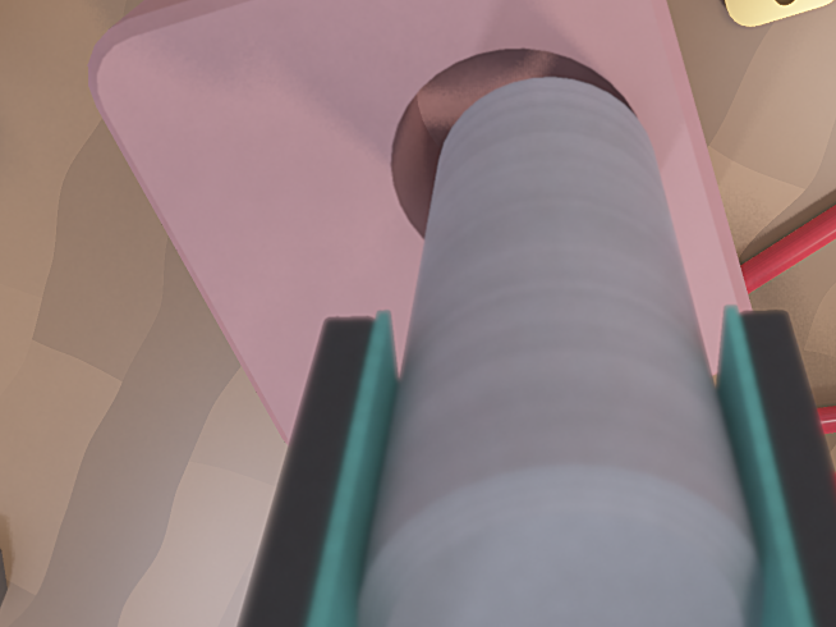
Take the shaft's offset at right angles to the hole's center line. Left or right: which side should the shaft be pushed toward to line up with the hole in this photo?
left

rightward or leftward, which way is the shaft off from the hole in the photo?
rightward

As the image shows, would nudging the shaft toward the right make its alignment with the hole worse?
Yes
